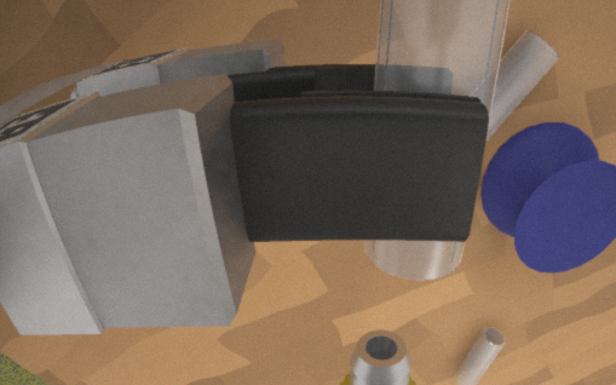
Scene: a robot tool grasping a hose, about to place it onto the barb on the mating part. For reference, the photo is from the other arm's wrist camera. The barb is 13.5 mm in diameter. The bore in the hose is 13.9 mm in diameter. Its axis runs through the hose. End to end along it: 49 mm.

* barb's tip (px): (381, 347)
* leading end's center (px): (413, 251)
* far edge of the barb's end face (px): (383, 330)
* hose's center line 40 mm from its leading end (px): (444, 7)
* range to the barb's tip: 8.8 cm
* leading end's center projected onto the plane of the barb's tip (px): (402, 347)
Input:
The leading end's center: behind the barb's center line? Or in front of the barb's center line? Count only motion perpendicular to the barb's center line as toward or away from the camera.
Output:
behind
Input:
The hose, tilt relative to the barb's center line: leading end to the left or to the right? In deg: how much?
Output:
left, 1 deg
